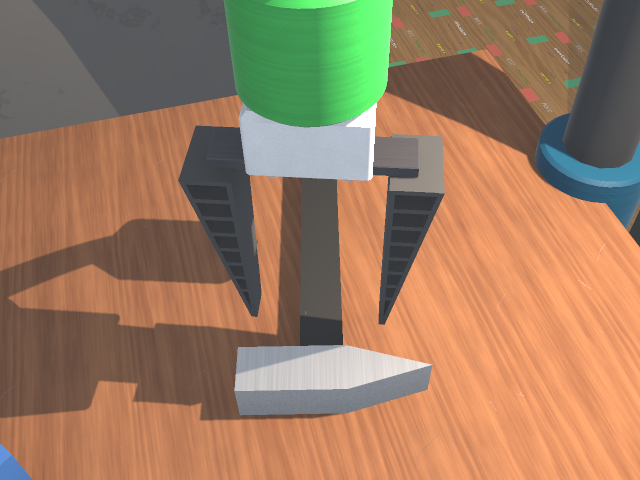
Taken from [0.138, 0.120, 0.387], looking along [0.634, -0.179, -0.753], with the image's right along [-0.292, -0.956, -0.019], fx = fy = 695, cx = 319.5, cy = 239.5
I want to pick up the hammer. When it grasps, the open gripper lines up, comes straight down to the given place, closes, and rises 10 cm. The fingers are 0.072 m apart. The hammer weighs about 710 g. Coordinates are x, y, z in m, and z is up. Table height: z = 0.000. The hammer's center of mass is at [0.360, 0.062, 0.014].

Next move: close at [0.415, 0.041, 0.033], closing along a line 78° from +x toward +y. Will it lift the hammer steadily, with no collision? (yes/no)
no
